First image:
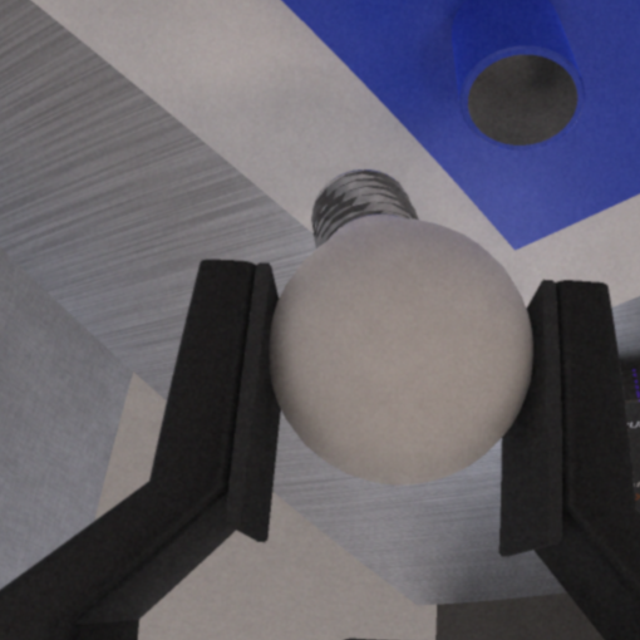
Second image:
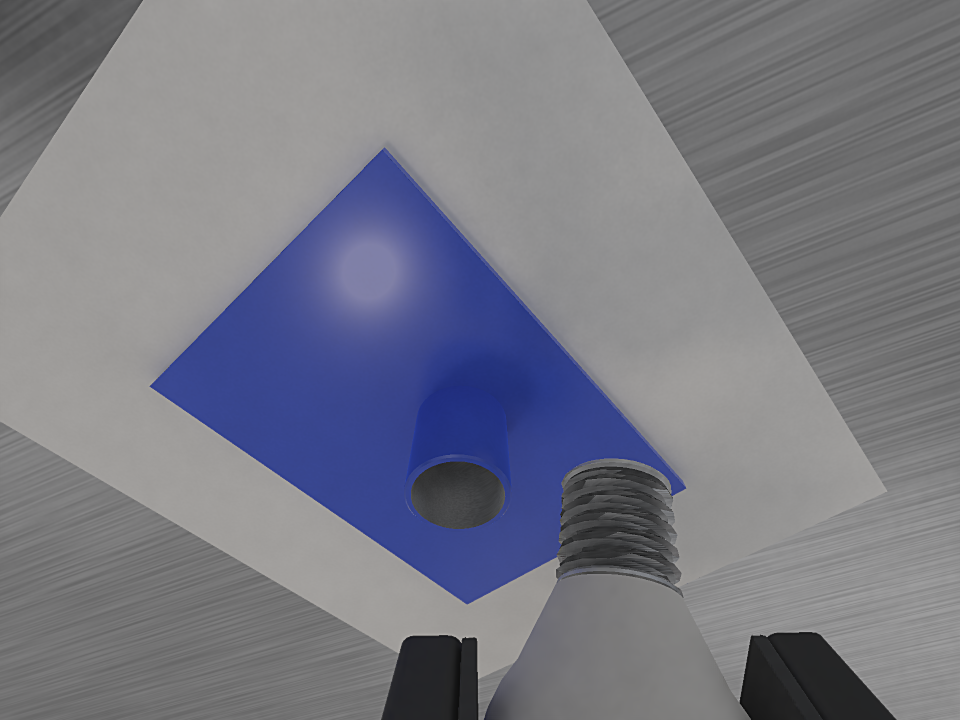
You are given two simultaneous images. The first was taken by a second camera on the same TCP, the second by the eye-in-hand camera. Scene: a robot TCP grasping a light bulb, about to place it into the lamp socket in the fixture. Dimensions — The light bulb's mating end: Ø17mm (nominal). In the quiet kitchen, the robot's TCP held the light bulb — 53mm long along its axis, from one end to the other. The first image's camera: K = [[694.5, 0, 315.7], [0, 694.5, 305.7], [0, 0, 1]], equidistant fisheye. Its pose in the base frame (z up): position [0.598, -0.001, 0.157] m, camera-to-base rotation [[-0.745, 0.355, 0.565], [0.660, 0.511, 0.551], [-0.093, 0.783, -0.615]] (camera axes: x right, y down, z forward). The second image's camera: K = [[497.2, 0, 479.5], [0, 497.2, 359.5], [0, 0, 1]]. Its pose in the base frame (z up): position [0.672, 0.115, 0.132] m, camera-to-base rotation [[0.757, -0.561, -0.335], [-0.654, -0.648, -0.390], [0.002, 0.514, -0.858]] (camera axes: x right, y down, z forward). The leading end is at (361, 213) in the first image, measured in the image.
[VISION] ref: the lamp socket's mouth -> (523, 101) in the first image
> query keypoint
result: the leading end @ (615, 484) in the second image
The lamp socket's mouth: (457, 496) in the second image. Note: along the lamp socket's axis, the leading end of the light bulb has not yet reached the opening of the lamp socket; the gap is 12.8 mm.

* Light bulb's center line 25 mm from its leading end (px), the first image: (385, 298)
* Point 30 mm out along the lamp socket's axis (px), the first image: (549, 231)
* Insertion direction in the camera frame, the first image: [0.09, -0.78, 0.61]
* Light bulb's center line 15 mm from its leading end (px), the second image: (616, 582)
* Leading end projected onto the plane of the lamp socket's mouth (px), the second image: (598, 432)
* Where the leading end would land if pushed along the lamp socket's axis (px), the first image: (364, 163)
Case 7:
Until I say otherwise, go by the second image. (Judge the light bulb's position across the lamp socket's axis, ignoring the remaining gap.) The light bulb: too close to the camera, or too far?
Too close
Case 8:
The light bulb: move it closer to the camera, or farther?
Farther
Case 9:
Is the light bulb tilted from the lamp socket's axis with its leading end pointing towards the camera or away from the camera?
Towards
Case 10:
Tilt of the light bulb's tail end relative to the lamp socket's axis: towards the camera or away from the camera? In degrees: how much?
Away, 16 deg
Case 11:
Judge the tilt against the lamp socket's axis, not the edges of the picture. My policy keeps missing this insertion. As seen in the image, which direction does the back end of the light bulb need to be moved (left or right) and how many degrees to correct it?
Right, 12 degrees
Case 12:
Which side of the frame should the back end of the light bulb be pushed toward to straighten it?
Right
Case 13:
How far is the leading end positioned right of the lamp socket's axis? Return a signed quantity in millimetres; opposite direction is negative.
+27.5
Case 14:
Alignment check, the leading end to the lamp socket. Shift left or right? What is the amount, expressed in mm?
Left, 27.5 mm
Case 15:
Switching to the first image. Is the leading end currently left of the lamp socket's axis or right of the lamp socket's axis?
Left
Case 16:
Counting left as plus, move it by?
-27.9 mm
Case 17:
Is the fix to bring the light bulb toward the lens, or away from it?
Toward the lens, 11.7 mm.
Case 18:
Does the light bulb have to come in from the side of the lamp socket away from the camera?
Yes
